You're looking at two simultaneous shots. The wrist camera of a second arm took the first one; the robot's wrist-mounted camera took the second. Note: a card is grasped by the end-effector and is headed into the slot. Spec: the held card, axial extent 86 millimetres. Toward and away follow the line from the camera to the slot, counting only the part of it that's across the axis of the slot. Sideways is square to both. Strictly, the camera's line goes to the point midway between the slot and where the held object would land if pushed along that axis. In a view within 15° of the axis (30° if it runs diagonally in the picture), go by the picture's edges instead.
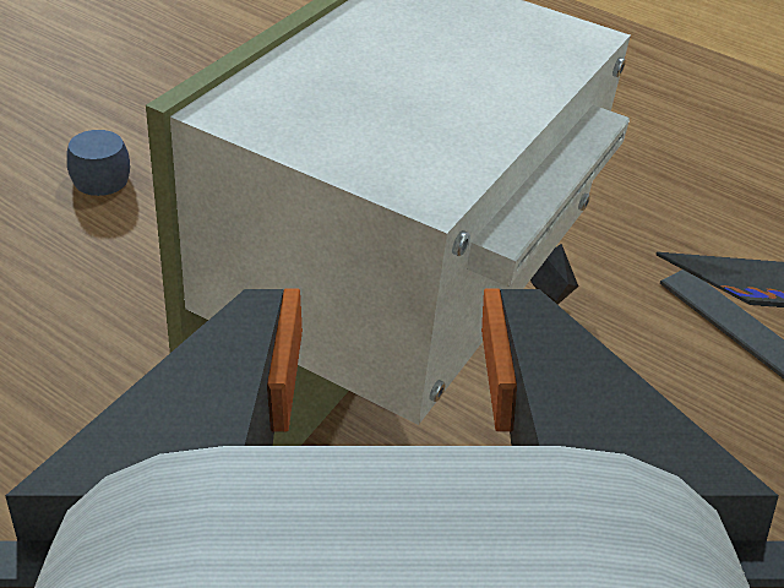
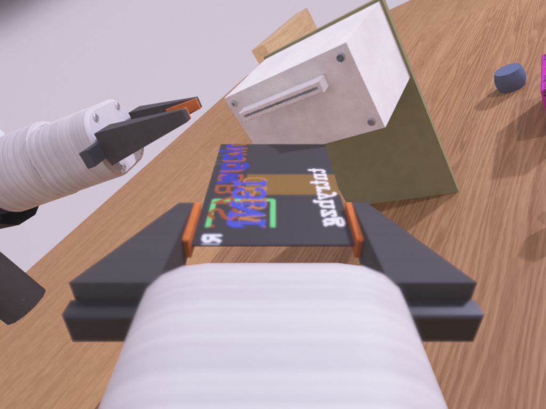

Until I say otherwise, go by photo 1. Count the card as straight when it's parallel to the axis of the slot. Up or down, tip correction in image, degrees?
Up 16.4°

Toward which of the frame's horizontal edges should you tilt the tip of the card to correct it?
Toward the top edge

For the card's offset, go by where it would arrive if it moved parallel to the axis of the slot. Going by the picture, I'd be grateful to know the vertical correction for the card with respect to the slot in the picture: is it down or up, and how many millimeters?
Up, 5.9 mm

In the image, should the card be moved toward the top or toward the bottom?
Top

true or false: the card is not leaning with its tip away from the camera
true

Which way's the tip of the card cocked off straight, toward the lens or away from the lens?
Toward

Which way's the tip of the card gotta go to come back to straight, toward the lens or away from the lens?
Away

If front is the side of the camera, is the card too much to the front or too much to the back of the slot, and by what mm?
Too much to the back, 10.4 mm.

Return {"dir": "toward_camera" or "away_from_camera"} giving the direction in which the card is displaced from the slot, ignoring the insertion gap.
{"dir": "away_from_camera"}
